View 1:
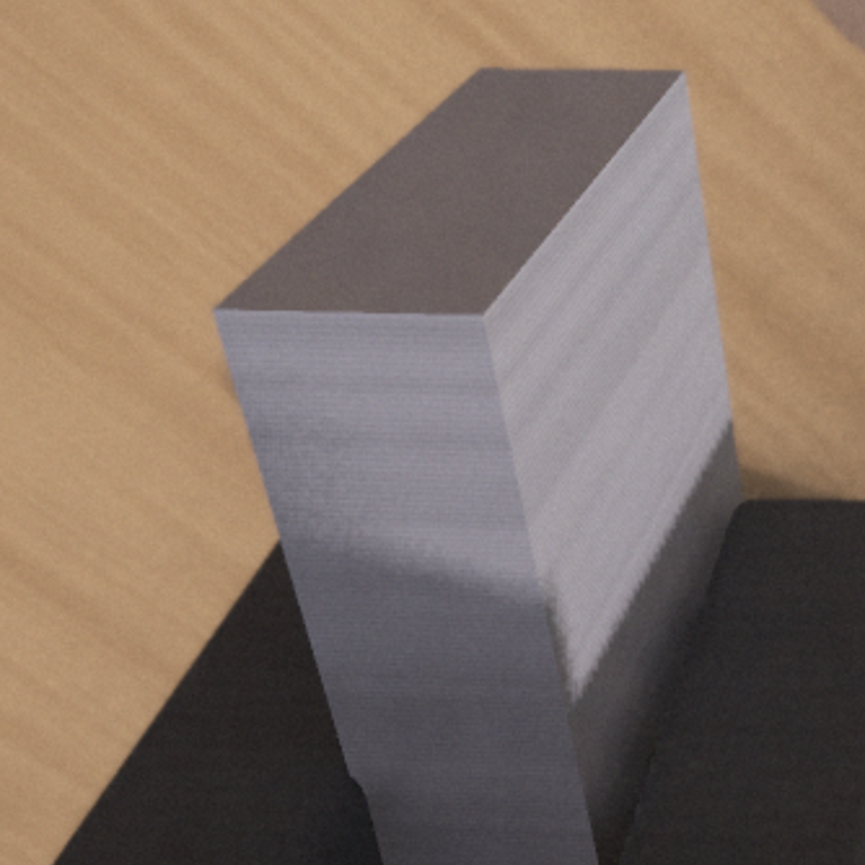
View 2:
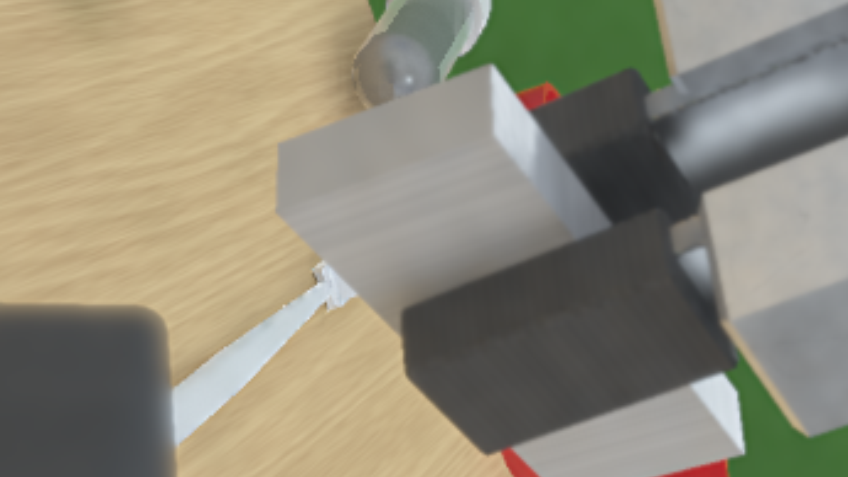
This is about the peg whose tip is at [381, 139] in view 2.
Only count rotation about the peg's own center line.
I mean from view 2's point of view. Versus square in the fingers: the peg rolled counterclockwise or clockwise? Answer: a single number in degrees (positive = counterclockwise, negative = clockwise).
-4

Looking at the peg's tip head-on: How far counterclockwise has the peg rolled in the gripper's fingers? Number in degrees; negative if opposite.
-4
